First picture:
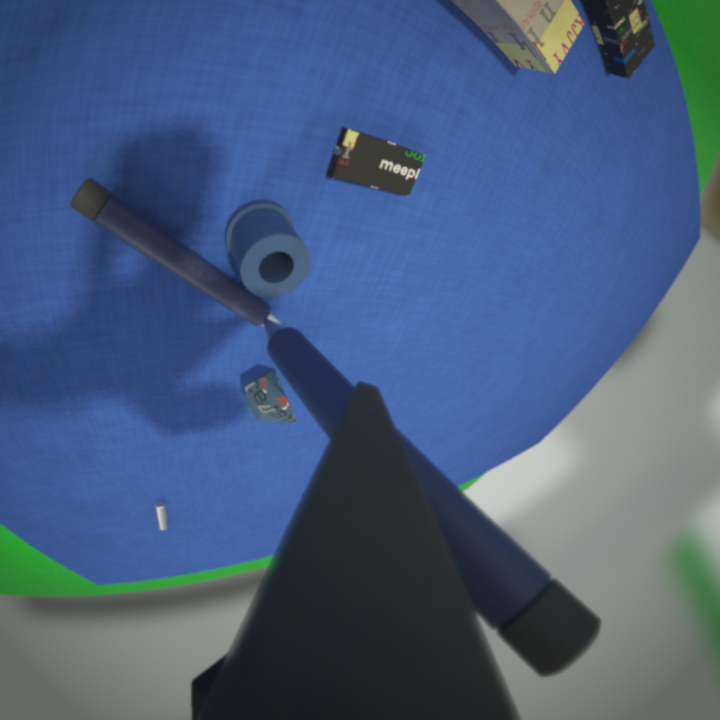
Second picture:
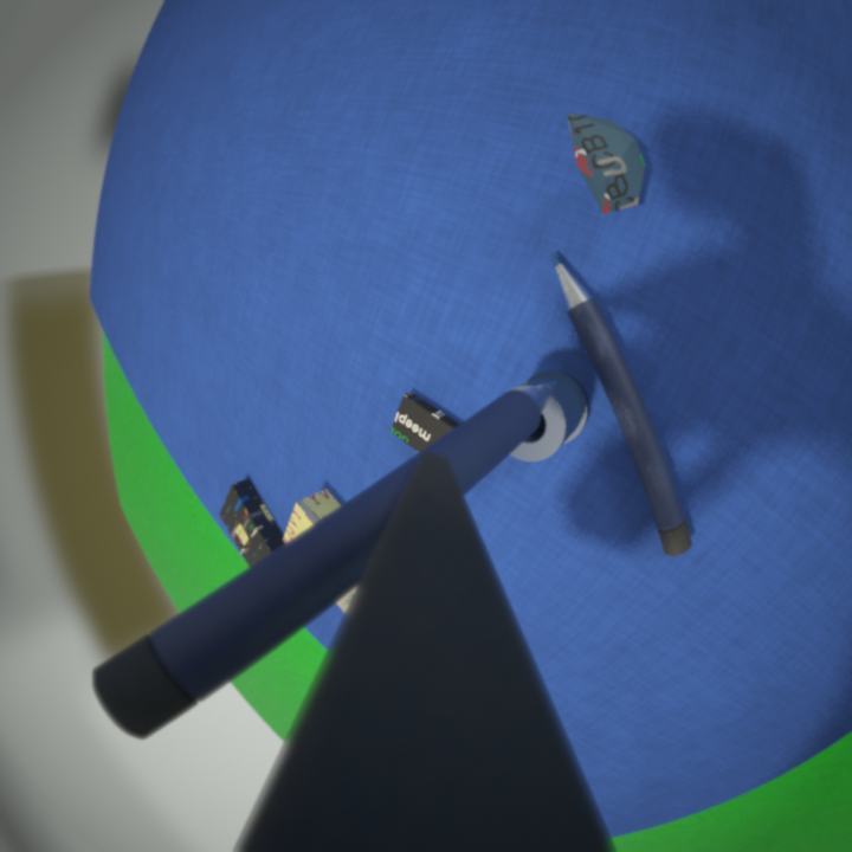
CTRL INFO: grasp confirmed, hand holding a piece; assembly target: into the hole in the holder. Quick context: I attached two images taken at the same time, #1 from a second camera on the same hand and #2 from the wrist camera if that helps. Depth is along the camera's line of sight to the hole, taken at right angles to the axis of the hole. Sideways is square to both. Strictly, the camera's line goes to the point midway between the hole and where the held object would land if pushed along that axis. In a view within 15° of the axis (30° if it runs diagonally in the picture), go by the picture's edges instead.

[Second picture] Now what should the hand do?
Swing the piece's tail end 6° up in the image and 15° toward the camera, pivoting on its leading end. Shift the piece 7.4 mm down in the image and 18.3 mm away from the camera. Then push it straight in.

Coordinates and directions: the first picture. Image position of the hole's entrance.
(276, 267)

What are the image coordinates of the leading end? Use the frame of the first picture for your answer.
(264, 318)

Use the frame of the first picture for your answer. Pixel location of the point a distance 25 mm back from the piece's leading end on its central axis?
(286, 346)

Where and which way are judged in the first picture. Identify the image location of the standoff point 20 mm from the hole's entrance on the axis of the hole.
(291, 296)

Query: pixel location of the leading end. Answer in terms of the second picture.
(555, 382)

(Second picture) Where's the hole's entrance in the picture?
(527, 424)

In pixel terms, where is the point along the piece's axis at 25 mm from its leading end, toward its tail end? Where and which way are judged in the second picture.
(517, 413)

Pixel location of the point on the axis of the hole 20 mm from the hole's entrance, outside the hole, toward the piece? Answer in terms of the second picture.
(506, 438)

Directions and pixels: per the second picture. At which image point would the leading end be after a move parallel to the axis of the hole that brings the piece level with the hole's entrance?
(559, 380)

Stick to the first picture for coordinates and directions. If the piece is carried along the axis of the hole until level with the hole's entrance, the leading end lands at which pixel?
(260, 309)
